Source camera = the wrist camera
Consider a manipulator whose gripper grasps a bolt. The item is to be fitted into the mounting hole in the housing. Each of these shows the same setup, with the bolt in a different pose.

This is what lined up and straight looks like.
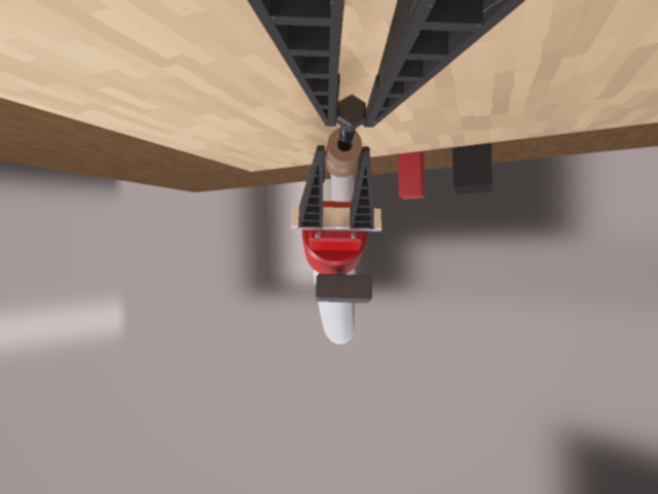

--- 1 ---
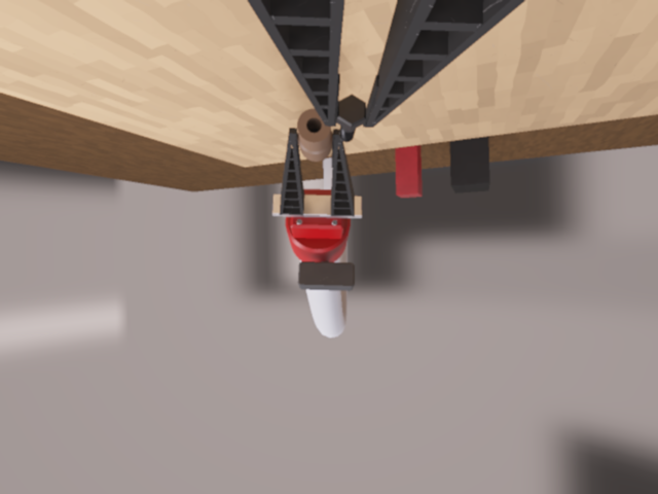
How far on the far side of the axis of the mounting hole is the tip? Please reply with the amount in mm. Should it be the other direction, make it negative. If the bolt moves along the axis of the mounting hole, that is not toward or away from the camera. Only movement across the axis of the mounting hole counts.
-12
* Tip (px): (346, 135)
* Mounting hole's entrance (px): (314, 125)
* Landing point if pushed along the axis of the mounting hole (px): (344, 146)
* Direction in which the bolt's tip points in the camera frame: [-0.03, 0.00, 1.00]

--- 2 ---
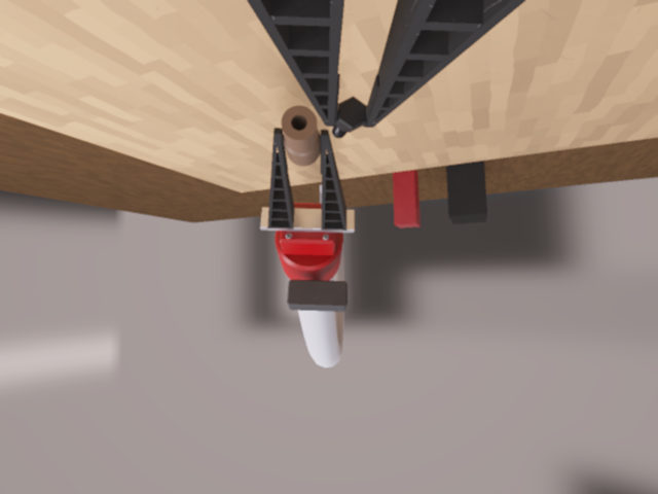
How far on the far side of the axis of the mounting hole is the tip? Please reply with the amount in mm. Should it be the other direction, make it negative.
-10
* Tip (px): (338, 131)
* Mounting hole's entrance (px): (299, 122)
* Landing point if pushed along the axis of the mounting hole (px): (338, 138)
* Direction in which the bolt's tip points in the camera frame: [-0.16, -0.09, 0.98]

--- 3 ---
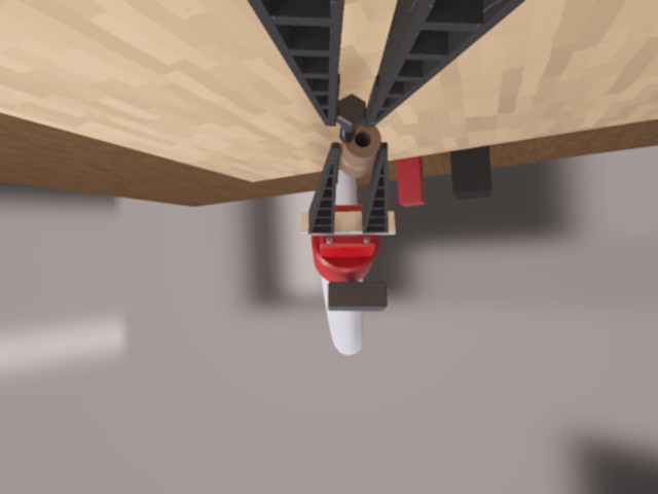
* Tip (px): (346, 136)
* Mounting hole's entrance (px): (362, 139)
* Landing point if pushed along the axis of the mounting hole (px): (346, 138)
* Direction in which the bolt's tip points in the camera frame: [-0.02, 0.03, 1.00]

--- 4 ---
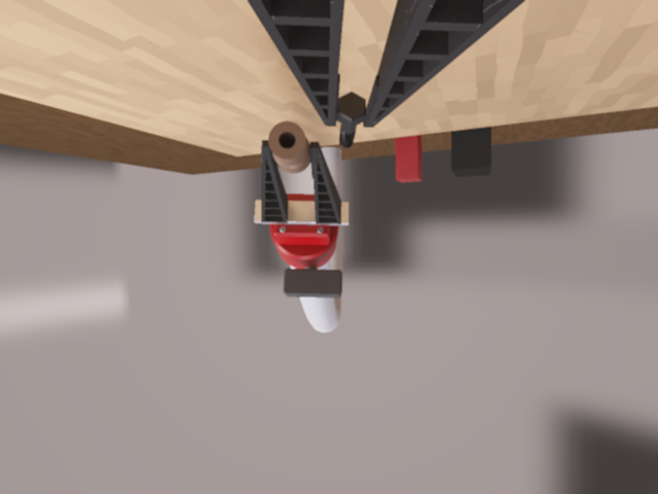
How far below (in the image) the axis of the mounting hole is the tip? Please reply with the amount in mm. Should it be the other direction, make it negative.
1
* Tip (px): (346, 141)
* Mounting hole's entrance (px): (287, 140)
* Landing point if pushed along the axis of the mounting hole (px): (345, 142)
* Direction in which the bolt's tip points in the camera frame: [-0.03, 0.15, 0.99]

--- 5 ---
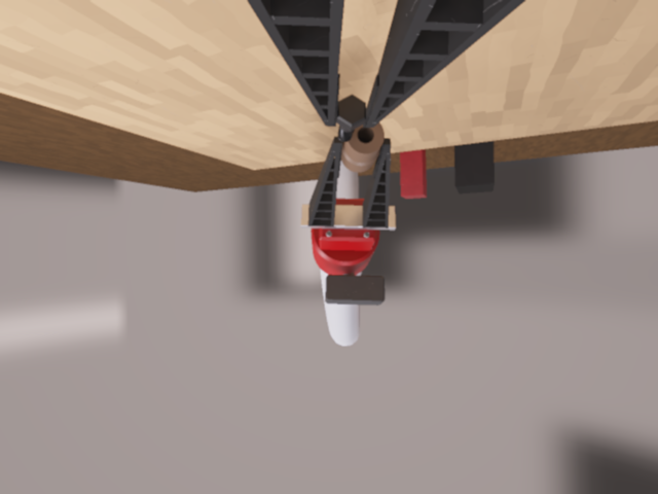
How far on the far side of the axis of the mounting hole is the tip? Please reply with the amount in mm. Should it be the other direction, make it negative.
-3
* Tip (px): (344, 135)
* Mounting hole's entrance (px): (365, 134)
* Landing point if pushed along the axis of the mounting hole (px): (344, 135)
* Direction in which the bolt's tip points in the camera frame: [-0.05, 0.00, 1.00]

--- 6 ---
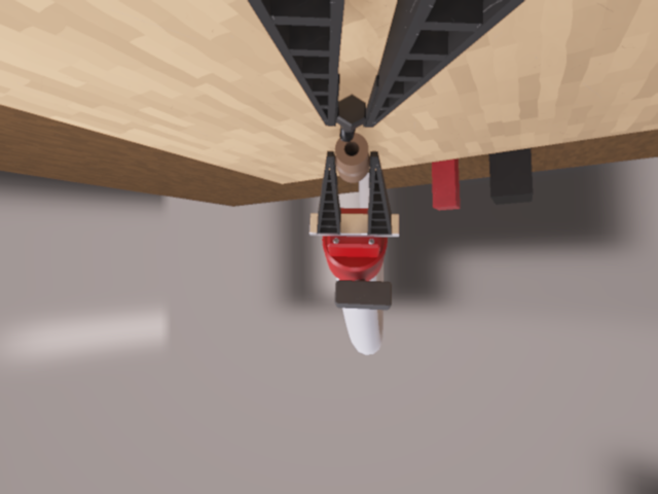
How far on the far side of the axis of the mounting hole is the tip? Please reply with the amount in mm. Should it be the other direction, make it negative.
0
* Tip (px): (346, 135)
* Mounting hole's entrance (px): (351, 148)
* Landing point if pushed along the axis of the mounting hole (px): (348, 148)
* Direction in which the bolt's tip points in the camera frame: [-0.02, 0.00, 1.00]

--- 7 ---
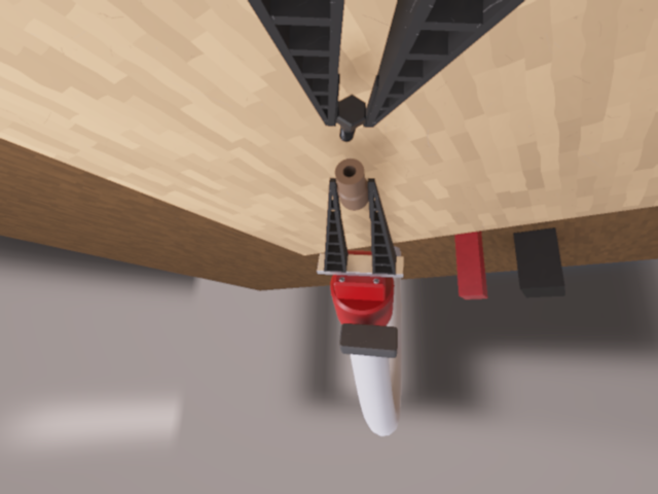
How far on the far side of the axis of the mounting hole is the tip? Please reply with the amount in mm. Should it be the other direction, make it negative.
-8
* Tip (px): (346, 135)
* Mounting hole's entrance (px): (349, 171)
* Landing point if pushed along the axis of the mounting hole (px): (354, 180)
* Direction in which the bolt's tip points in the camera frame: [-0.02, 0.00, 1.00]
